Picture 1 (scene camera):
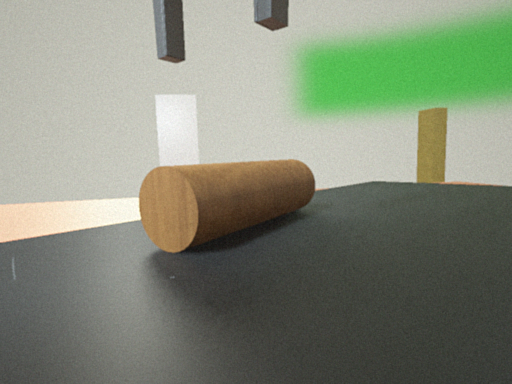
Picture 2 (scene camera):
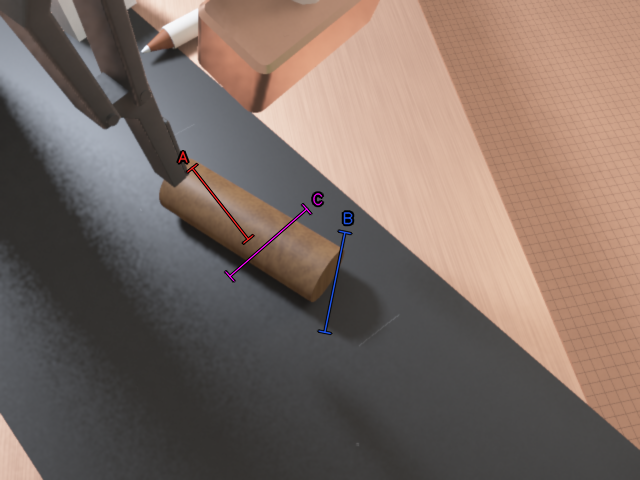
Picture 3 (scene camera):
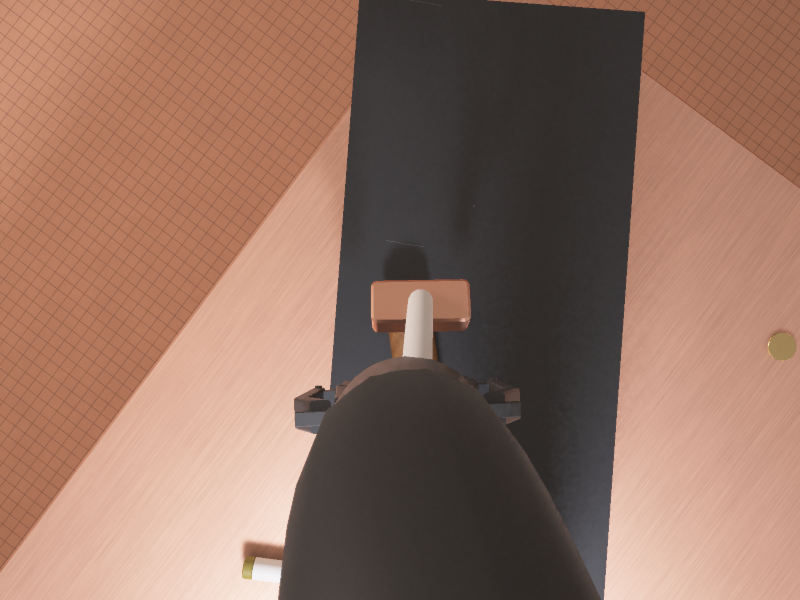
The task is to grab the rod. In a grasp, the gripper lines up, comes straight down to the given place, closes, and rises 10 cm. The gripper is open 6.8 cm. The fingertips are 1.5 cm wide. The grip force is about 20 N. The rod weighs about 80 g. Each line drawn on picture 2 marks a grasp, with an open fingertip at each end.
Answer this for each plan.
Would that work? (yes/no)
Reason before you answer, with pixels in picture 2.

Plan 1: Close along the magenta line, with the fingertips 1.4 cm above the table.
Open fingertips: [229, 276] and [306, 209]
Way in: clear.
The fingers overlap it by 2.4 cm from their tips.
Width at the pads: 4.0 cm
Once gripped, the pads press on it about 10° from head-on.
Weight: about 80 g
Center of mass: [250, 227], 1.4 cm horizontally from the middle of where it's gripped
The pads can hold that.
Answer: yes
